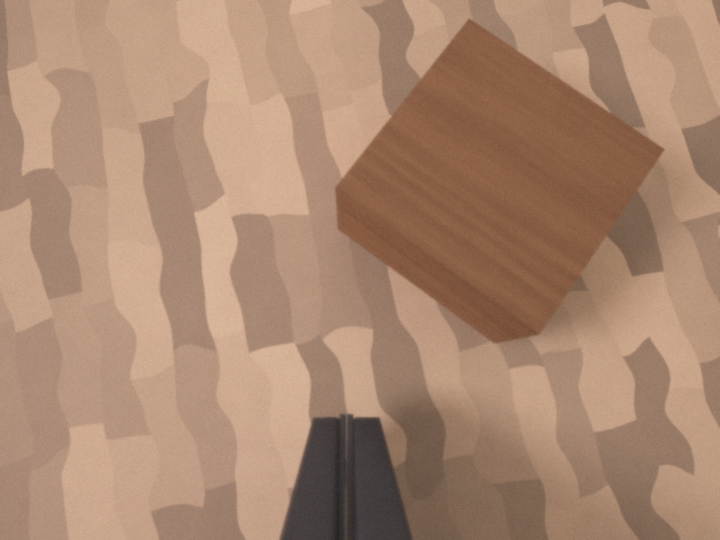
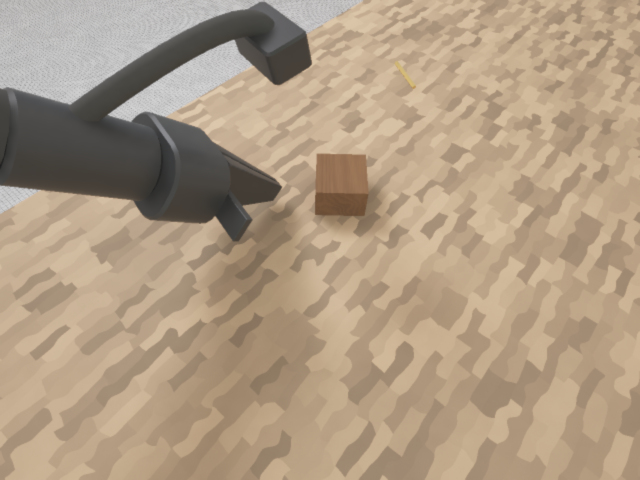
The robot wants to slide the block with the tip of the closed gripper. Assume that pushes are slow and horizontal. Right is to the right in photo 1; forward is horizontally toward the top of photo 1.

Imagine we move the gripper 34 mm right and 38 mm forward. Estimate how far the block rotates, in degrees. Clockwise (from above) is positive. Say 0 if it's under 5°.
-24

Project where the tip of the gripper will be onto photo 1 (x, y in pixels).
(498, 258)

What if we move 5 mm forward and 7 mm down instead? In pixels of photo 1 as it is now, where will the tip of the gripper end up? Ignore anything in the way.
(346, 412)
